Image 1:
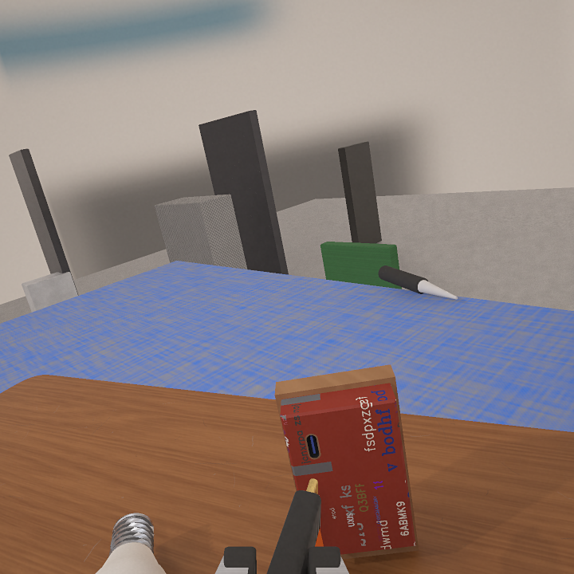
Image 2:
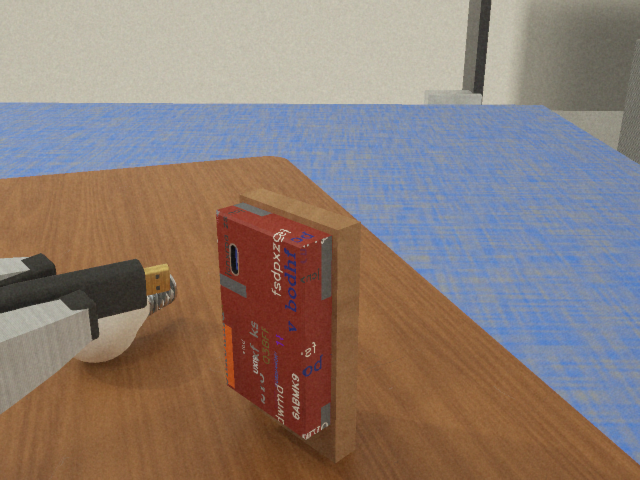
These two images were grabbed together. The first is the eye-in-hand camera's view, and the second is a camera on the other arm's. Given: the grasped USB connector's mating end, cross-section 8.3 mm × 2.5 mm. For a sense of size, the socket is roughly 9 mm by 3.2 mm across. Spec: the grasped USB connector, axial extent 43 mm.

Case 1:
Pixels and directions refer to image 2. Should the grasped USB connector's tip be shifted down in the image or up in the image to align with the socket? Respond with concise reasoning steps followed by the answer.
Tip at (168, 277), socket at (234, 259)
Gap along the axis ≈ 21.6 mm
Pushed straight in, it lands at (234, 254)
Its miss has a component of 5.1 px up in the image
Scale that way ≈ 3.49 px/mm
Offset = 5.1 / 3.49 = 1.5 mm
=> down
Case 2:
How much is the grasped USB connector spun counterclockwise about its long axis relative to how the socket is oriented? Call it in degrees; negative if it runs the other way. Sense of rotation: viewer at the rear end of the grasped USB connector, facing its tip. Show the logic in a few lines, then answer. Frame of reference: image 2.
Across its tip, its midline runs from (168, 264) to (169, 289)
Matched to the socket, that would run from (167, 262) to (170, 290)
So it's rolled about 11° clockwise
=> -11
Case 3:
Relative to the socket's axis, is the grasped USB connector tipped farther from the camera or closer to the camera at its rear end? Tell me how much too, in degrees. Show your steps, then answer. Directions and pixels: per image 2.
Tip at (168, 277)
10 mm back along its center line: (130, 285)
If it were straight, that would be at (134, 288)
The difference has a component of 3.7 px farther from the camera
At about 1.65 px/mm, that's 3.7 / 1.65 = 2.2 mm
Its rear end leans asin(2.2 / 10) = 13° that way, so its tip points closer to the camera
=> farther, 13°
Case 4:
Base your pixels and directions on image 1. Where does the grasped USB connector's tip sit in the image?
(313, 489)
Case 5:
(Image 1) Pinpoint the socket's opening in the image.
(312, 446)
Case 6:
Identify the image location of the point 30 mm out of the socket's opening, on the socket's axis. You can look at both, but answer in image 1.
(315, 516)
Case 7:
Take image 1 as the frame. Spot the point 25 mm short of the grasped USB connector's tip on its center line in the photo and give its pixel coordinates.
(290, 566)
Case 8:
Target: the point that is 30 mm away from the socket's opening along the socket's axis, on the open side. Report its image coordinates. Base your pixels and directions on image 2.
(140, 292)
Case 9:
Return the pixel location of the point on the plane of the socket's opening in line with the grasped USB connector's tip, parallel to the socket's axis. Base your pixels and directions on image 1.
(312, 442)
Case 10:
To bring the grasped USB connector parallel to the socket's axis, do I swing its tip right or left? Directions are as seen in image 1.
left
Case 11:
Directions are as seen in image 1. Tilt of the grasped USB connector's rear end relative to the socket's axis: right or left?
left
